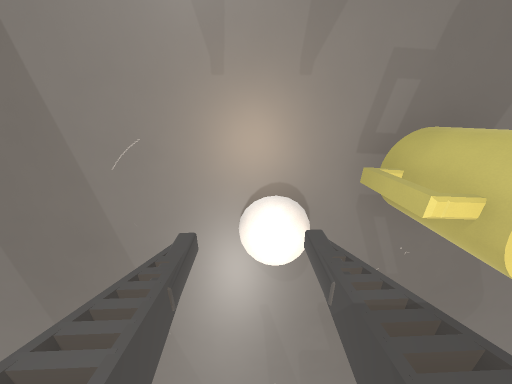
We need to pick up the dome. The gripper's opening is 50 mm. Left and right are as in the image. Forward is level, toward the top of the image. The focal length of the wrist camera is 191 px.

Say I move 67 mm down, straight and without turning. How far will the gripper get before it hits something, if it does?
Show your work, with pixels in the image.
Path of the gripper's tip: (251, 240) to (250, 190)
Height above the table: 85 mm to 18 mm
Nothing is in the way.
Answer: All the way

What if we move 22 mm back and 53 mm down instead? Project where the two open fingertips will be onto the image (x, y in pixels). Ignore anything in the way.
(217, 224) and (282, 222)

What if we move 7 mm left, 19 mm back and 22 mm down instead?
(198, 246) and (280, 244)

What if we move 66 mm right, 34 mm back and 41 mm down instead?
(306, 245) and (372, 243)

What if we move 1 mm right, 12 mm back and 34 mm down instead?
(214, 225) and (290, 223)
